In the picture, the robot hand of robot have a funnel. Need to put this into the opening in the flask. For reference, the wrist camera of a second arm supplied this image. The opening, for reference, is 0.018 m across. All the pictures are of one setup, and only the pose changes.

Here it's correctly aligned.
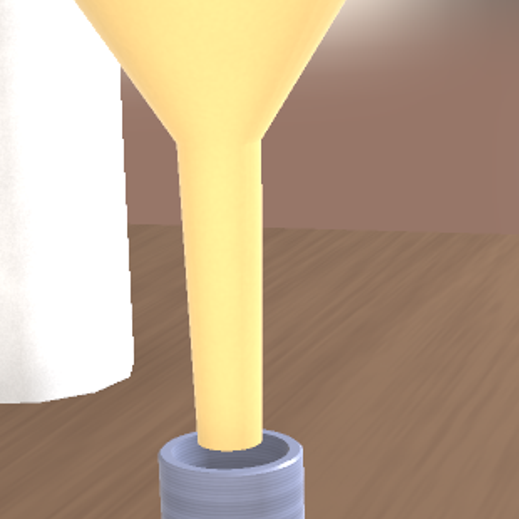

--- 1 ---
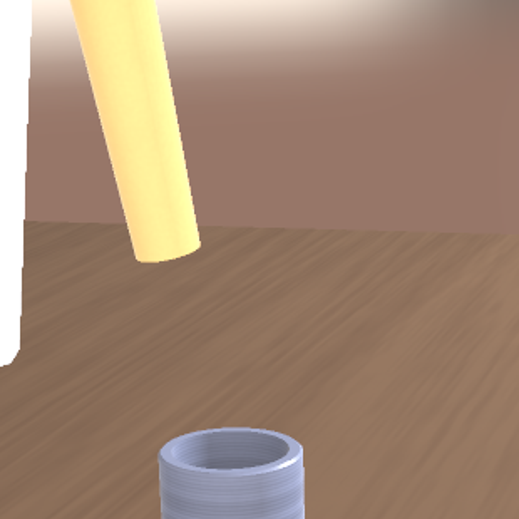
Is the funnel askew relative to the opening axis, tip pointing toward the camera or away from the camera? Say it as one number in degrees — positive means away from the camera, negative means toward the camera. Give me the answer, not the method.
4
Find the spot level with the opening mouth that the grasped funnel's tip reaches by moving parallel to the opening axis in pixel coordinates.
[177, 445]

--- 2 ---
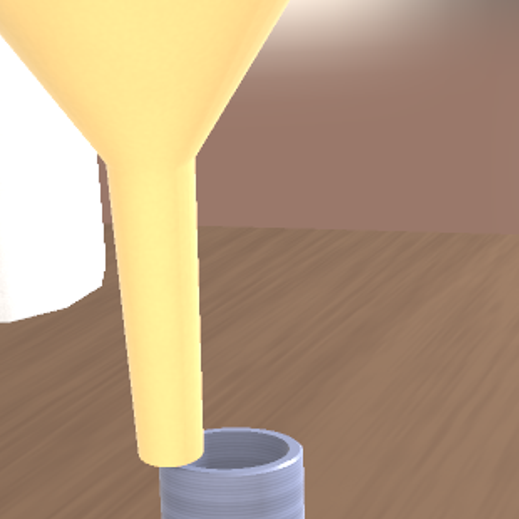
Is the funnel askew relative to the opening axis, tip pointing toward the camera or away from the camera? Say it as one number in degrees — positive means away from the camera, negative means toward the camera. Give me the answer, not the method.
9
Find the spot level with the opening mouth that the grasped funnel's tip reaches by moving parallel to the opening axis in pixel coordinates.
[171, 461]
